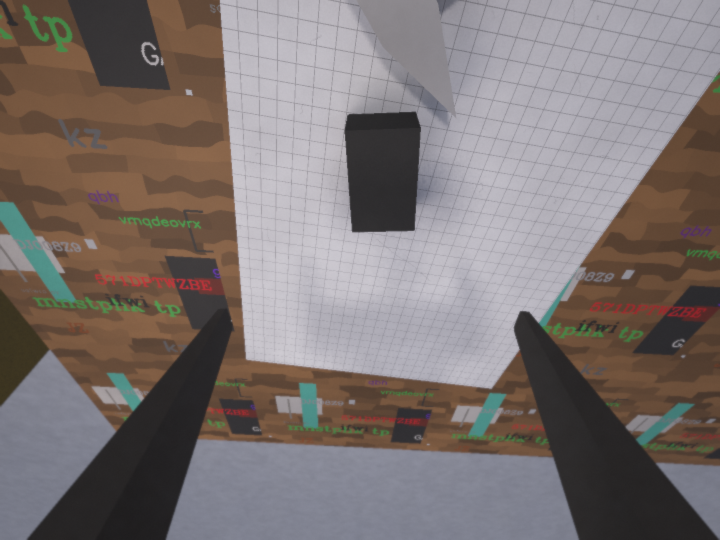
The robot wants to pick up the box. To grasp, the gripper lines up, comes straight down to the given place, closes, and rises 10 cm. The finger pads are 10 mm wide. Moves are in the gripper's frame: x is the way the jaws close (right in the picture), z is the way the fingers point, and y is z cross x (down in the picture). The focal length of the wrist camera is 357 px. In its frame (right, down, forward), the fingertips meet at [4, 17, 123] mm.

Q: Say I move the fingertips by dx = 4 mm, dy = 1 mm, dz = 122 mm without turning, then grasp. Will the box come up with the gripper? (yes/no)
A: yes

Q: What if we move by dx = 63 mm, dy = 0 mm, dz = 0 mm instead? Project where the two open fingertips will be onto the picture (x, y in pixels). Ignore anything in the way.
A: [410, 318] and [706, 320]

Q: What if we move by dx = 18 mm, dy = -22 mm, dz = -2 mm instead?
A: [269, 272] and [602, 274]

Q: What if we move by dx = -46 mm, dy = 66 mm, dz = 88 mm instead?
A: [227, 286] and [377, 287]
